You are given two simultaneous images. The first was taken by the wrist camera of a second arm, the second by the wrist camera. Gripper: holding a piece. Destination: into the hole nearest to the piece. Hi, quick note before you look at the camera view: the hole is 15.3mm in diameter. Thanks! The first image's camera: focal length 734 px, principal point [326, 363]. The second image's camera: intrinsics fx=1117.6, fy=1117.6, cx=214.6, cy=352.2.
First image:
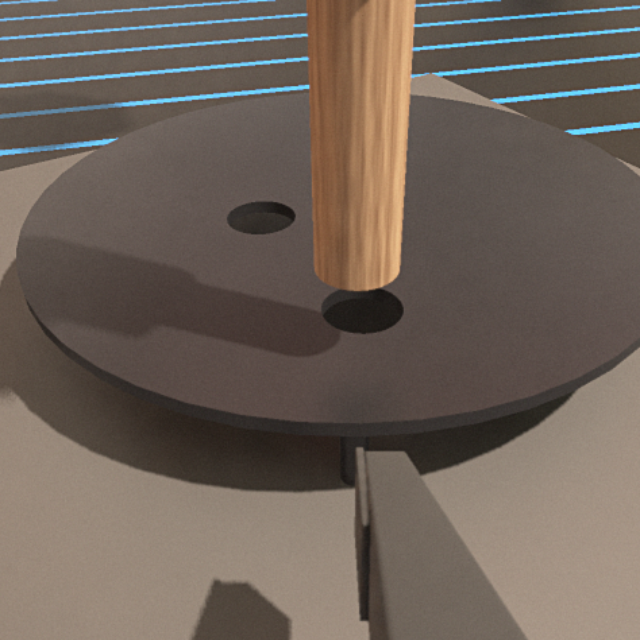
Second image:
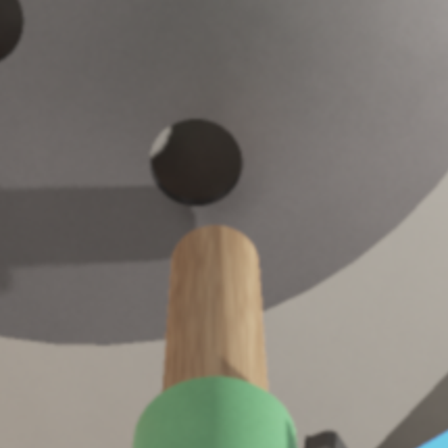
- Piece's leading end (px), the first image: [357, 266]
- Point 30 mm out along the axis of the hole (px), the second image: [193, 243]
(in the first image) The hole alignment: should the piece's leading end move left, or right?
Right
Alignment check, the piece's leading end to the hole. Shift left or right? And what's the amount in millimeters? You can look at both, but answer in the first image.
Right, 1.0 mm
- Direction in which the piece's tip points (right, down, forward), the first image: [0.01, 0.77, 0.64]
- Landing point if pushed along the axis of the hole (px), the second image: [214, 222]
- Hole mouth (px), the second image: [196, 163]
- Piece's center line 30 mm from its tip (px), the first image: [359, 75]
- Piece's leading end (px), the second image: [214, 265]
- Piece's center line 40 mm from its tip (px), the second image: [214, 409]
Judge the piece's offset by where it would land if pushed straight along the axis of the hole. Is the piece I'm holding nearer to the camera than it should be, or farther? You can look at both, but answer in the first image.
It's nearer than it should be.
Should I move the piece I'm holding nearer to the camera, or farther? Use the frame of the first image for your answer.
I should move it farther.
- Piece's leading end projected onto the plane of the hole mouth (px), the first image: [355, 345]
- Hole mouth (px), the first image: [362, 308]
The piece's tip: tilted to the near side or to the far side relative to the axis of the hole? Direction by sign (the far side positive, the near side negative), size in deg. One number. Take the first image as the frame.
0.0
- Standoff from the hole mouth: 16.0 mm
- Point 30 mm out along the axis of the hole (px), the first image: [365, 154]
